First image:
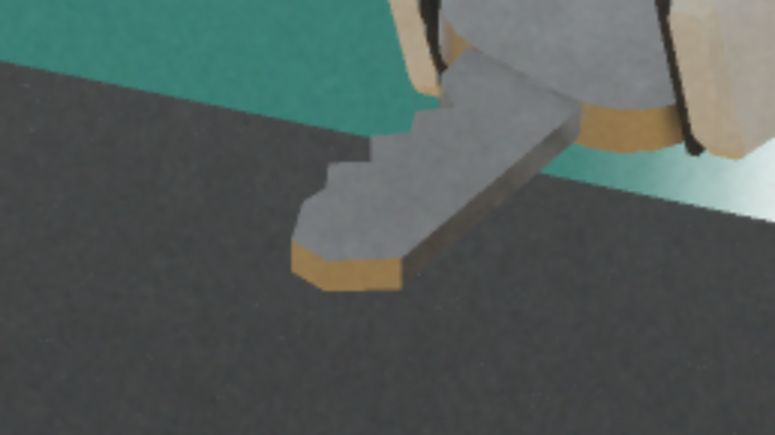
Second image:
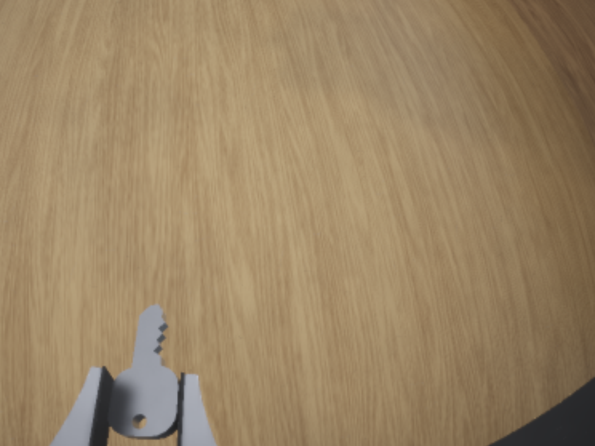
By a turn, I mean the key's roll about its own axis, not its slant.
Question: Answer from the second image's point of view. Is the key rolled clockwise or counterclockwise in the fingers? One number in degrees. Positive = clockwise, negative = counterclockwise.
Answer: -18.8
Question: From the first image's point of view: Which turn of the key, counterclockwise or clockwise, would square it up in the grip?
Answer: Counterclockwise
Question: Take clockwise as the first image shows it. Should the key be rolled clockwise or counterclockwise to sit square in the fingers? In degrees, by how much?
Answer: 18.8° counterclockwise
